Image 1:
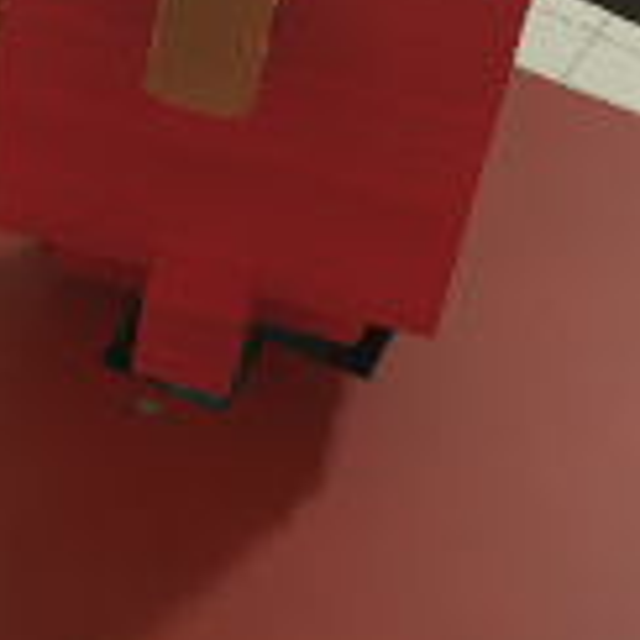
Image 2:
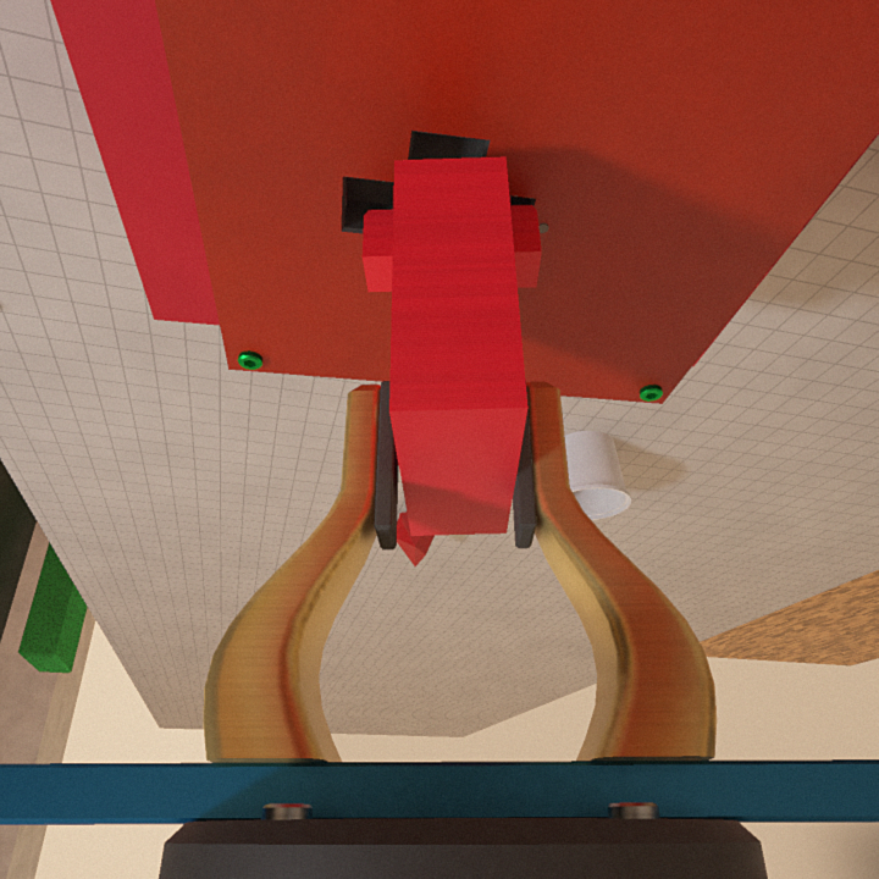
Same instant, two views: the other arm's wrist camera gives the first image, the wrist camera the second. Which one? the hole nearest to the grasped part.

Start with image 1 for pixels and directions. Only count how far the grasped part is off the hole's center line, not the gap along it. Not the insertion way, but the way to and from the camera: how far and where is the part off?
2.4 mm too close to the camera
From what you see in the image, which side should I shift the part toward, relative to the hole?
The right
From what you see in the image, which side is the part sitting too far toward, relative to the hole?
The left
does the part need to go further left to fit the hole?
no
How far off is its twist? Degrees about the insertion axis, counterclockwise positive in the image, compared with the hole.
+10
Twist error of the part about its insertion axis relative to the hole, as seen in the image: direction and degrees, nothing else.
counterclockwise 10°
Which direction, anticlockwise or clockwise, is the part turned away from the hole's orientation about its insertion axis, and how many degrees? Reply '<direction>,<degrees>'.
anticlockwise,10
